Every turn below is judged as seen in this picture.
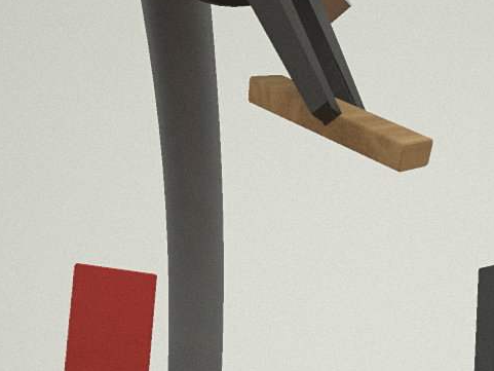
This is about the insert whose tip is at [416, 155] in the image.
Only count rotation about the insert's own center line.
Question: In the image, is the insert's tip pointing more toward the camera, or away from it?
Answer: toward
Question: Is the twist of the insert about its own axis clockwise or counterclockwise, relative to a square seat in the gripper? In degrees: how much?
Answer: 29° counterclockwise
